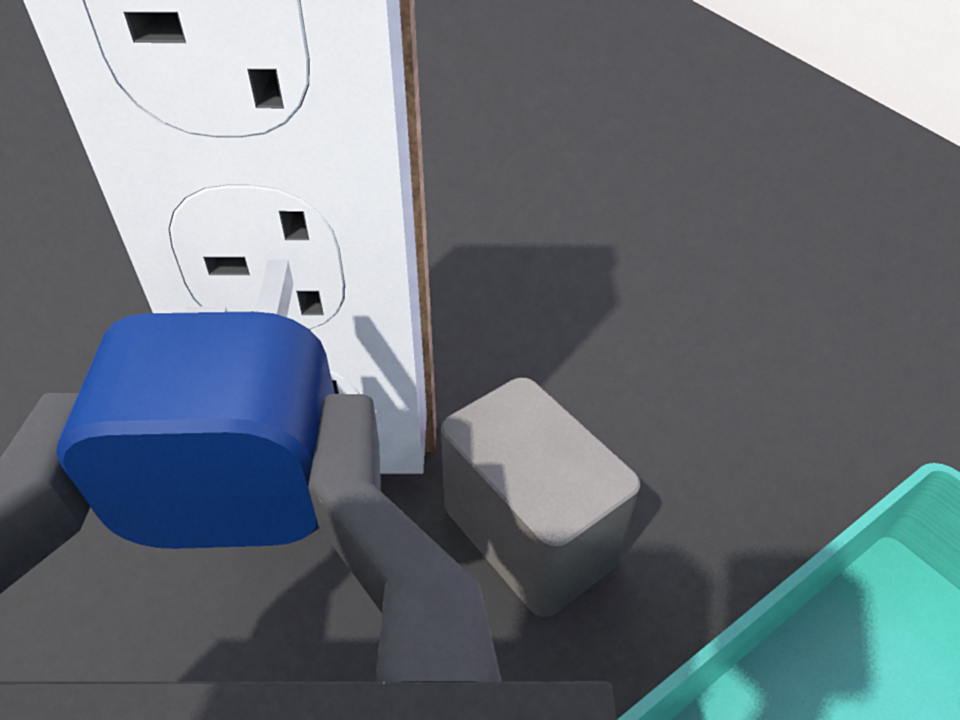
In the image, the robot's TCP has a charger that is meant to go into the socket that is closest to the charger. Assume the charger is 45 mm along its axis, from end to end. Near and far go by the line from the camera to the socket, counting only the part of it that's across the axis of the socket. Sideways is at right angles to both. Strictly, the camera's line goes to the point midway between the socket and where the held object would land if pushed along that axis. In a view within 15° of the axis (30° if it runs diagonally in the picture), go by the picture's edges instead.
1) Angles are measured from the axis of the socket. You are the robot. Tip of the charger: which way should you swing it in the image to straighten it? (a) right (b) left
a
